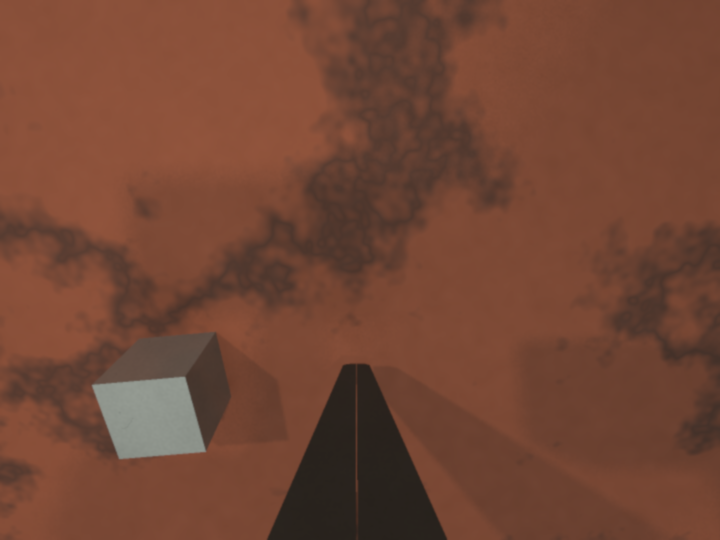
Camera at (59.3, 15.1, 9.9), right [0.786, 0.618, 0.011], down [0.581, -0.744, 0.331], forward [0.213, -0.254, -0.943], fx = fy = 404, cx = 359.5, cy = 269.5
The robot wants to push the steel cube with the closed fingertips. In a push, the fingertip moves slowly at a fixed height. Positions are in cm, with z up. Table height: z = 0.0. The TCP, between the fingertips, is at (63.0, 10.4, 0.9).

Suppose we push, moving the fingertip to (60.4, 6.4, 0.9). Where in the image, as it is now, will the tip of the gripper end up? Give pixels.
(188, 419)

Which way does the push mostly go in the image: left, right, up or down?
left

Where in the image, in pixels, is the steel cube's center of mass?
(170, 391)

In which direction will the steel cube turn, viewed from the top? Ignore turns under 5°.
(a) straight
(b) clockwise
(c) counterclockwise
b

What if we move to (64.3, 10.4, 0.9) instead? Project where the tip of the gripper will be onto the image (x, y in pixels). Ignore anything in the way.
(392, 396)

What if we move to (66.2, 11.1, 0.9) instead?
(463, 414)
